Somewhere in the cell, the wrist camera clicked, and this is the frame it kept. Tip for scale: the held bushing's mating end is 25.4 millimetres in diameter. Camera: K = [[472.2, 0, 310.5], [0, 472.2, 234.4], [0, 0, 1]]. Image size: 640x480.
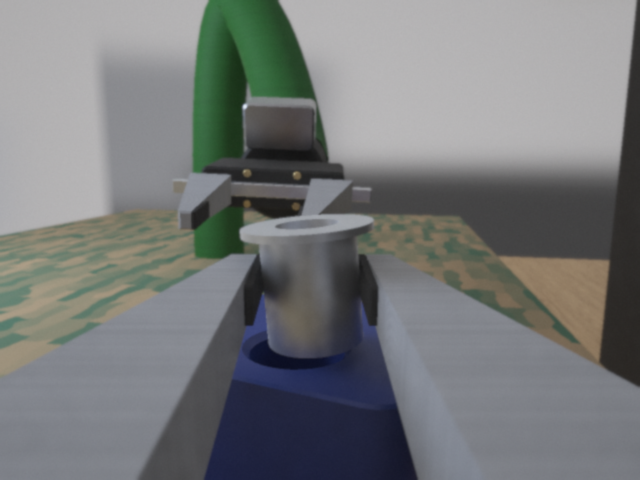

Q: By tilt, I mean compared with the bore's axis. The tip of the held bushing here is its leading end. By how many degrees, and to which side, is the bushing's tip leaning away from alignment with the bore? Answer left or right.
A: 5 degrees, right
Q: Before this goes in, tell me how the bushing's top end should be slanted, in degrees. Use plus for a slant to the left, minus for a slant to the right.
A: -5°
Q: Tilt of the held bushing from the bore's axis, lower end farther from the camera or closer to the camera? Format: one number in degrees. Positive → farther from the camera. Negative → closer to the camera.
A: 0
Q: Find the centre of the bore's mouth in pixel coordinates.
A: (297, 345)
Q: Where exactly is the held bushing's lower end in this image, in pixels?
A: (316, 337)
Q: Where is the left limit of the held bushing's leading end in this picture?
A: (269, 341)
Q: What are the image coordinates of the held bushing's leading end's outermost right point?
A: (363, 334)
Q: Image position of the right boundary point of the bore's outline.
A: (344, 345)
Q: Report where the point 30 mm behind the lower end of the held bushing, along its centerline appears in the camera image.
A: (307, 227)
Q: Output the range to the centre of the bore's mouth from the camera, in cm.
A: 13.2 cm
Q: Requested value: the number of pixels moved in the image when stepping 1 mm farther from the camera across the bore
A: 1.4
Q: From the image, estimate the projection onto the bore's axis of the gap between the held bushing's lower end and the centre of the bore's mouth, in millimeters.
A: 2.5 mm
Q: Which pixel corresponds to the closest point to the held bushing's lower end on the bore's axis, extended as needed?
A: (297, 336)
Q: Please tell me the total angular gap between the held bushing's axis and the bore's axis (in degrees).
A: 5 degrees
